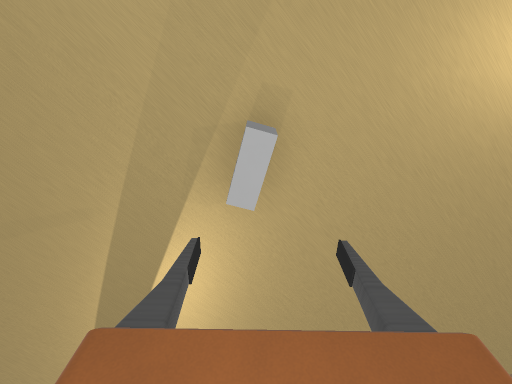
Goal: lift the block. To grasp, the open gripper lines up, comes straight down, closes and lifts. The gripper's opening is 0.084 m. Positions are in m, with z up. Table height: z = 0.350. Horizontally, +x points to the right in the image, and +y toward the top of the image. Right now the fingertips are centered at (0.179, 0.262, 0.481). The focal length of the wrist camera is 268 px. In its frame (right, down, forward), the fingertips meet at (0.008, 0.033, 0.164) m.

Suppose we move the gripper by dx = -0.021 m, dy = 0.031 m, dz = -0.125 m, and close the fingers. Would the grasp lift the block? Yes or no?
Yes
